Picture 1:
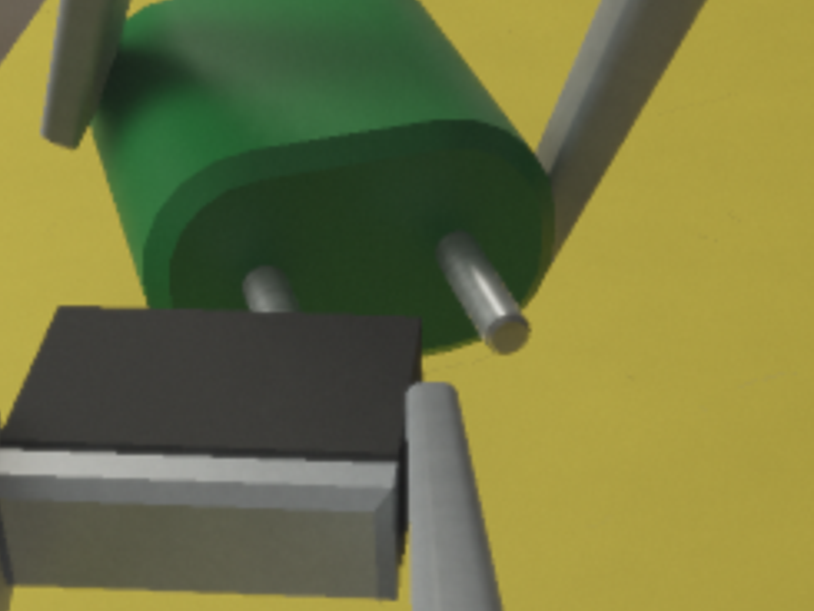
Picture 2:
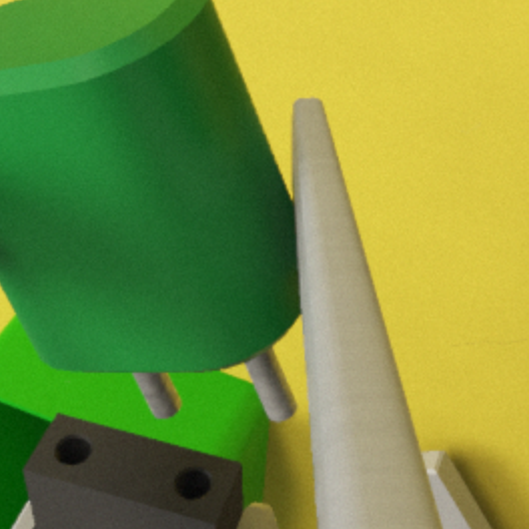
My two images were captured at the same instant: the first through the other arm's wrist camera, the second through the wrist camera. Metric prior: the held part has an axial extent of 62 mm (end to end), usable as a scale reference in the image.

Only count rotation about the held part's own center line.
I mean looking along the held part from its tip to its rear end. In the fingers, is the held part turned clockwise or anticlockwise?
Anticlockwise
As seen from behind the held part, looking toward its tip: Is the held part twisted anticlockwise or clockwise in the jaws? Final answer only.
Clockwise
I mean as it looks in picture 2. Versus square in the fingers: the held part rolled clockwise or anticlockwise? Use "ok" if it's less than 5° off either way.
Clockwise
